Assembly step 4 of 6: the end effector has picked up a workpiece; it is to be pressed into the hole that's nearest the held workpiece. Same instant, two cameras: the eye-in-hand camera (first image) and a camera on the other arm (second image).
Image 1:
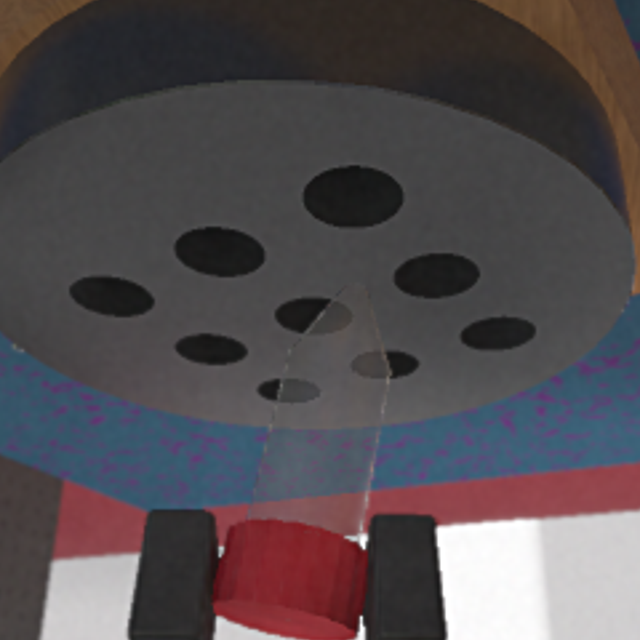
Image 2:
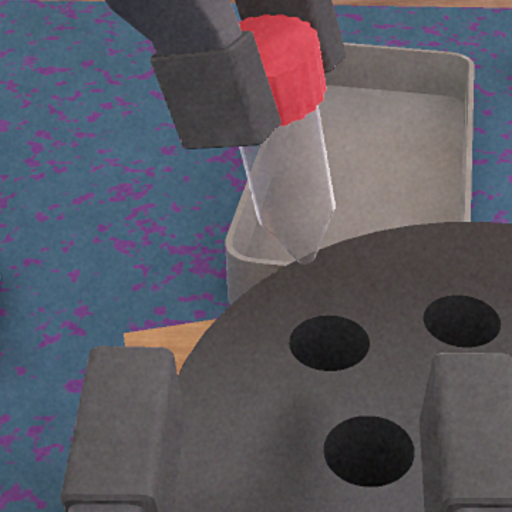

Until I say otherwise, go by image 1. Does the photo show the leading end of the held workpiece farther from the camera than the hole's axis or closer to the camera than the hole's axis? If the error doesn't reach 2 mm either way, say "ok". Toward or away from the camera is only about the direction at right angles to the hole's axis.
closer
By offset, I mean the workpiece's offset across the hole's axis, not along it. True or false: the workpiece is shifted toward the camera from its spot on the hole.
True
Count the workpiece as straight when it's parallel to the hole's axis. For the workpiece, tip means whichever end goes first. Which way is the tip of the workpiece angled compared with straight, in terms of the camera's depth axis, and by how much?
Away from the camera, 6°
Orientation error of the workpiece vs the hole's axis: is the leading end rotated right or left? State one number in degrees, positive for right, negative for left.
10
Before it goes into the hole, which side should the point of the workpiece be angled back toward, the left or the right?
It should be angled back toward the left.
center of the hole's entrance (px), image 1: (353, 199)
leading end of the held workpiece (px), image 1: (355, 290)
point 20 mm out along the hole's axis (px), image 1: (353, 282)
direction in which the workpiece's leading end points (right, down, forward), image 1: [0.18, -0.87, 0.46]
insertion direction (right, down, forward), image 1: [0.00, -0.92, 0.38]
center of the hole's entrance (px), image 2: (329, 342)
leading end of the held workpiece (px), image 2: (306, 257)
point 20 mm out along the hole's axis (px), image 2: (331, 283)
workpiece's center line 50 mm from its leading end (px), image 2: (272, 95)
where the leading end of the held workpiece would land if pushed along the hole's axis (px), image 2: (305, 335)
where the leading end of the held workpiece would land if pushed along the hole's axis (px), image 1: (355, 177)
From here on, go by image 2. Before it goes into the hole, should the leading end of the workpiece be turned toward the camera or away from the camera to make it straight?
toward
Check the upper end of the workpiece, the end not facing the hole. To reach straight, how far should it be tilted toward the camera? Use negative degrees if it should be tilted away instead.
-8°
